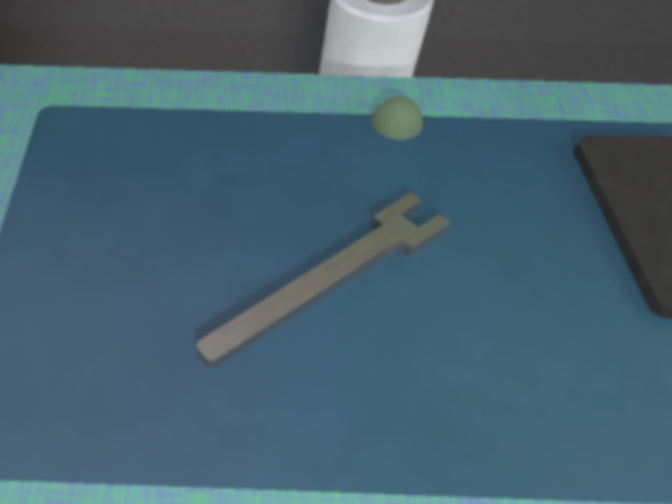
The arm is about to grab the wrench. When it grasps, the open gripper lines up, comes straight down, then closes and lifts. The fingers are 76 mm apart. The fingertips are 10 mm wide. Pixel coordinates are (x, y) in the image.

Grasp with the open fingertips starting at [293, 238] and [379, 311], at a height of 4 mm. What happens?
It's held firmly, and lifts cleanly.
